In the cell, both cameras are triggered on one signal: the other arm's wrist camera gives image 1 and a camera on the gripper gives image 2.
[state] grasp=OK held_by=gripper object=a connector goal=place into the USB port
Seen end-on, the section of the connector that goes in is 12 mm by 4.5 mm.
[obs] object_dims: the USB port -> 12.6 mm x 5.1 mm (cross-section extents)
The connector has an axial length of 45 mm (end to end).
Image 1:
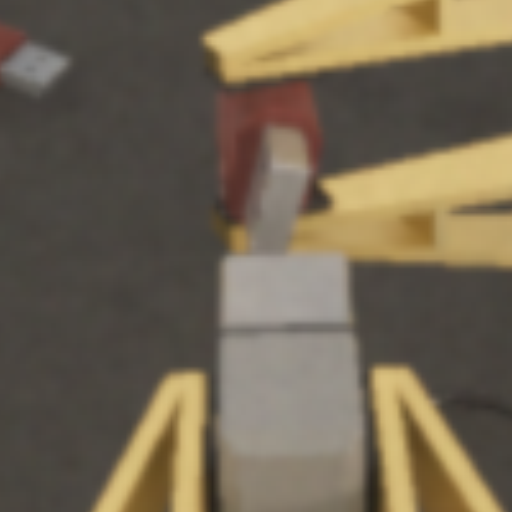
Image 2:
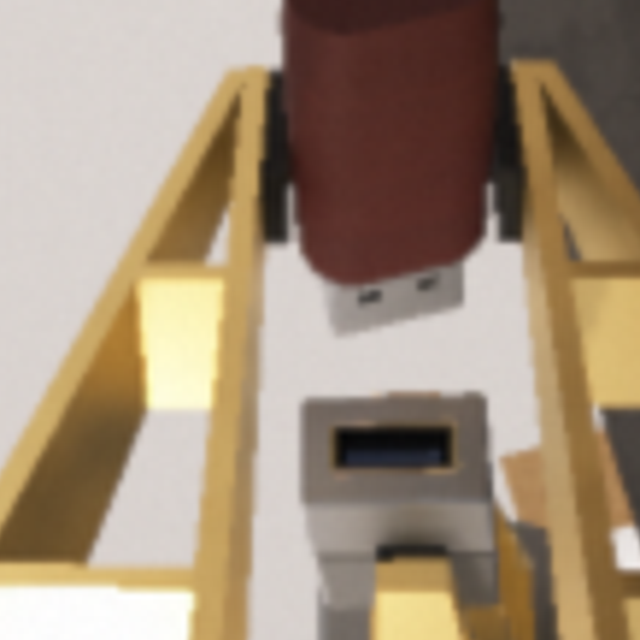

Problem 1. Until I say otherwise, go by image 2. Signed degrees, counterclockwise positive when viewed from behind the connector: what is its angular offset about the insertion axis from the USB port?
+15
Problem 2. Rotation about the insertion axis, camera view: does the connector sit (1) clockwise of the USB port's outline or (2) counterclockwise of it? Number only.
2
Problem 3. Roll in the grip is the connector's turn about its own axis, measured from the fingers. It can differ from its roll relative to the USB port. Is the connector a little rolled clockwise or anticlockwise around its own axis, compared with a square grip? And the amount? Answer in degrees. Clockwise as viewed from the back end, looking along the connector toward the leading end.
Anticlockwise, 15 deg
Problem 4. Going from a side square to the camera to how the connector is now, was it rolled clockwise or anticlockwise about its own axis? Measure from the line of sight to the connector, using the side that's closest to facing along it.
Anticlockwise
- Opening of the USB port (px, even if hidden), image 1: (285, 337)
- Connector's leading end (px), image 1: (279, 213)
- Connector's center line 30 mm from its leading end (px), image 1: (264, 119)
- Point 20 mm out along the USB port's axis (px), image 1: (282, 239)
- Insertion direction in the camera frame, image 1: [-0.06, 0.55, -0.83]
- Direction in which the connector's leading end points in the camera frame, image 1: [-0.02, 0.49, -0.87]
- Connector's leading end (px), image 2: (391, 303)
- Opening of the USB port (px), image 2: (393, 447)
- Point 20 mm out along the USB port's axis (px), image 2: (377, 357)
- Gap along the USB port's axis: 30 mm
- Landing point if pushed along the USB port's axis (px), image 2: (413, 444)
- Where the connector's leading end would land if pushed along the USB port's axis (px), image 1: (284, 354)
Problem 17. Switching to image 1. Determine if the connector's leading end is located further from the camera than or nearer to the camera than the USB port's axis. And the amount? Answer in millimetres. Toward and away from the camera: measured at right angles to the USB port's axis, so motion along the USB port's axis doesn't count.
Further, 2 mm
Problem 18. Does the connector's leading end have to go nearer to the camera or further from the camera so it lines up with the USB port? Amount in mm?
Nearer, 2 mm
